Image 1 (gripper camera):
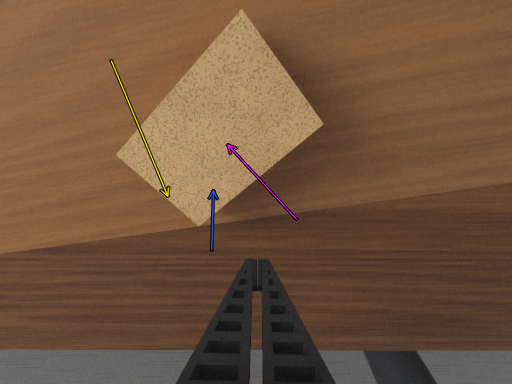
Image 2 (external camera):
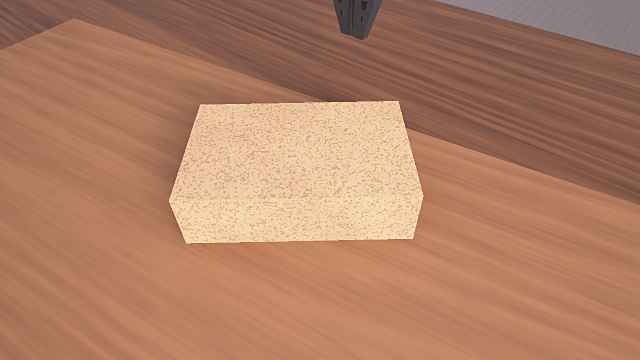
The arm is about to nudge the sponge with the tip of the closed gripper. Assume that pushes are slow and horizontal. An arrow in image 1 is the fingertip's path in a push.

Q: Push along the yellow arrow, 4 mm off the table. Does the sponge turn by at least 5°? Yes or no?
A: Yes
